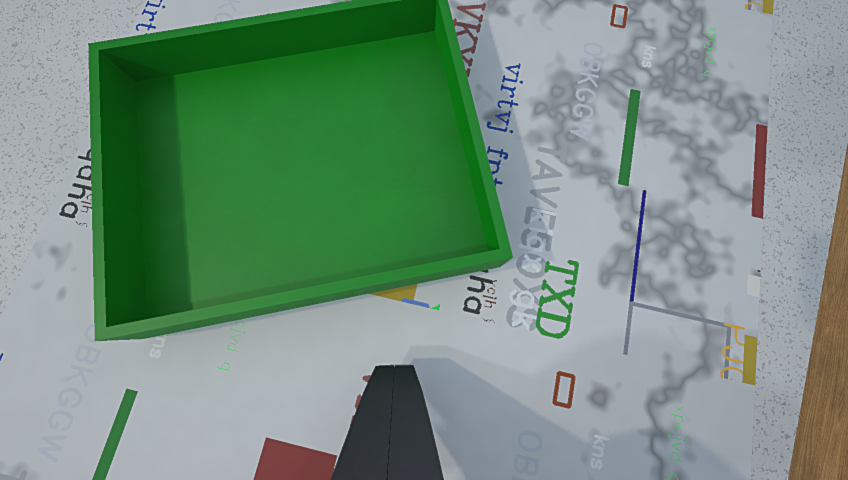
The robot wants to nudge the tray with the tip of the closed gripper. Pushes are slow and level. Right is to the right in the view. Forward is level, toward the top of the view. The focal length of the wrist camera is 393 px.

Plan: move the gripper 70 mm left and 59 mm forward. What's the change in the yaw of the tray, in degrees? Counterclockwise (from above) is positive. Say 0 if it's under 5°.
-25

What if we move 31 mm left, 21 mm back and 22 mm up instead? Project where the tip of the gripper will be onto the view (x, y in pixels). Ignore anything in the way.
(290, 448)

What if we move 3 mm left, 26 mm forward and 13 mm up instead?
(385, 298)
